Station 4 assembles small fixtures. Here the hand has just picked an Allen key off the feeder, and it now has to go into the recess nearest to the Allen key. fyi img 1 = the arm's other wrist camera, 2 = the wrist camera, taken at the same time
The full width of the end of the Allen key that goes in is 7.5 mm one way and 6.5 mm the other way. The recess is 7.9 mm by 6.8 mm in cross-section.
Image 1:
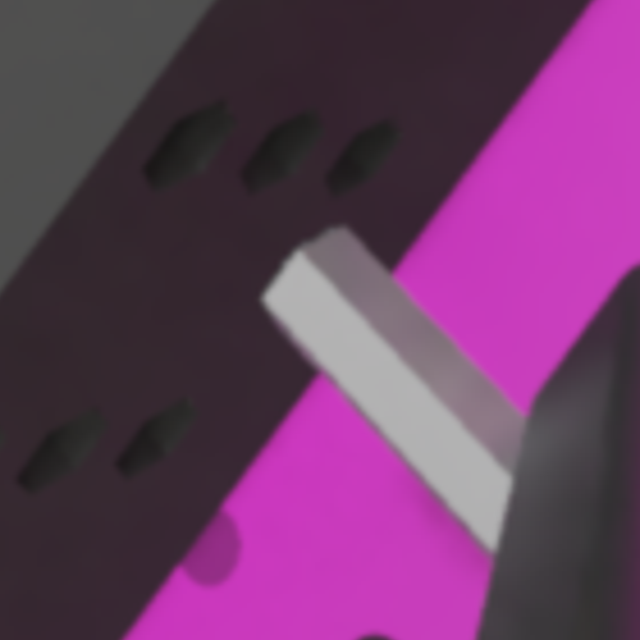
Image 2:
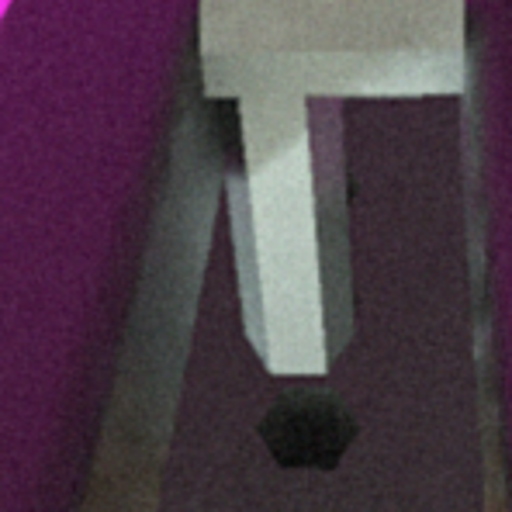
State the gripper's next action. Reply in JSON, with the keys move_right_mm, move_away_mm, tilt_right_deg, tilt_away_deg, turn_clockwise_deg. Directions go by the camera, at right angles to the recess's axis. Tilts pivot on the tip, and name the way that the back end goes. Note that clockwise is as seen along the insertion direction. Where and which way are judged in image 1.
{"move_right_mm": 0.0, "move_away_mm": 0.0, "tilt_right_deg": 0, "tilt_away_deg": 0, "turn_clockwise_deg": 0}
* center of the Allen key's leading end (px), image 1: [304, 269]
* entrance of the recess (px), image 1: [190, 146]
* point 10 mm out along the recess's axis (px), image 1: [284, 247]
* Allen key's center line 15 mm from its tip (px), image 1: [460, 437]
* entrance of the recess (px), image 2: [308, 428]
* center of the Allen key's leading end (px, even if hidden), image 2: [300, 336]
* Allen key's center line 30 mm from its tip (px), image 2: [273, 47]
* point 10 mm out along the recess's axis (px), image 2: [301, 352]
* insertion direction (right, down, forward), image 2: [0.07, 0.69, 0.72]
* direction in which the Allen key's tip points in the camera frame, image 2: [0.07, 0.69, 0.72]
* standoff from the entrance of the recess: 12.0 mm
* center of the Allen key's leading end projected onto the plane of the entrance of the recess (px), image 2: [308, 427]
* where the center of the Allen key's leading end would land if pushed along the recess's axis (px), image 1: [190, 146]
